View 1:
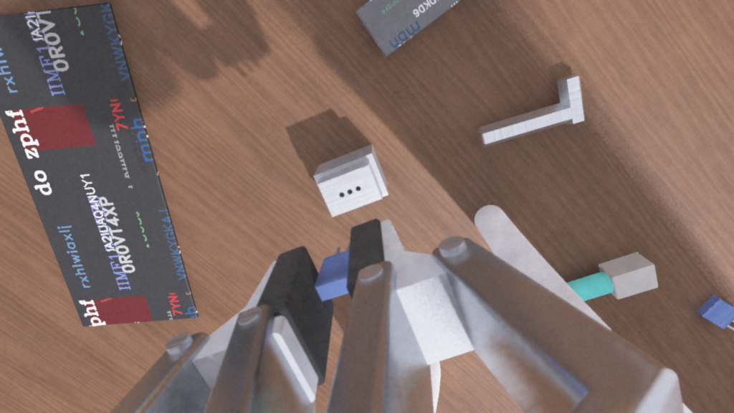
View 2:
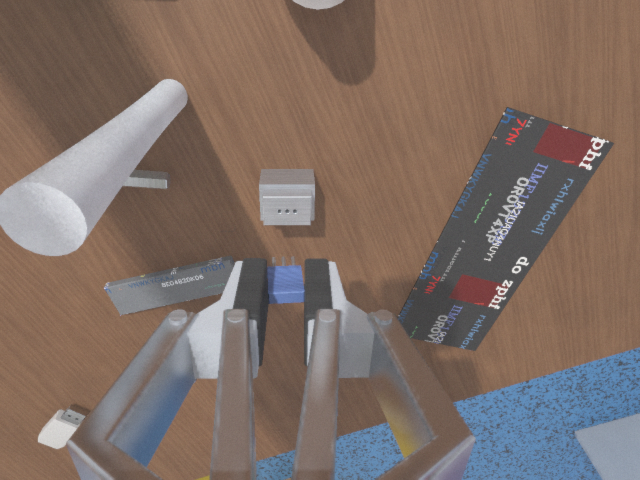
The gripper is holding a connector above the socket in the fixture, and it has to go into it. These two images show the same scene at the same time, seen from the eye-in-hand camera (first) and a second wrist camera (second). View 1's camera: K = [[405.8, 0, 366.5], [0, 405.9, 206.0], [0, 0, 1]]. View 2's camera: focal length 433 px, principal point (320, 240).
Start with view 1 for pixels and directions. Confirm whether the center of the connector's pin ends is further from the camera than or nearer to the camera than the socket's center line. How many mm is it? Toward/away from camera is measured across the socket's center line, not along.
2.3 mm further
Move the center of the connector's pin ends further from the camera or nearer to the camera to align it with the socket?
nearer
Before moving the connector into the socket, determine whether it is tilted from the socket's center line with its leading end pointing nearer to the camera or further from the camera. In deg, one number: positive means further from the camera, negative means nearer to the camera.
-1
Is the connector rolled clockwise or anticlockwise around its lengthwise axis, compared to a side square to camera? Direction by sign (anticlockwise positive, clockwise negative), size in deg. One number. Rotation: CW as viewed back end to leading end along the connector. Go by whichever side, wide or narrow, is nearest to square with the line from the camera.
35
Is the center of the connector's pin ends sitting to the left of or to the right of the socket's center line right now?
right
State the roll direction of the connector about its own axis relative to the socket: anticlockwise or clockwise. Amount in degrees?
0 degrees
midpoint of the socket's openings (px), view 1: (349, 192)
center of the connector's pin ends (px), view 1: (349, 245)
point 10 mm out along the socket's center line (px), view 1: (348, 200)
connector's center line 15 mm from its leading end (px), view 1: (343, 270)
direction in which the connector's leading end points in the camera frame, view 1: [0.07, -0.35, 0.93]
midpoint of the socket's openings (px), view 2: (287, 211)
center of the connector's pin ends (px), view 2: (283, 258)
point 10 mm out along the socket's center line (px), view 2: (287, 222)
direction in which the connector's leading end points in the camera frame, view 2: [-0.11, -0.52, 0.85]
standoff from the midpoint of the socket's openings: 43.4 mm
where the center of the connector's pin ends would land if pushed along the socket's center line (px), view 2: (284, 205)
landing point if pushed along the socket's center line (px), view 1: (355, 198)
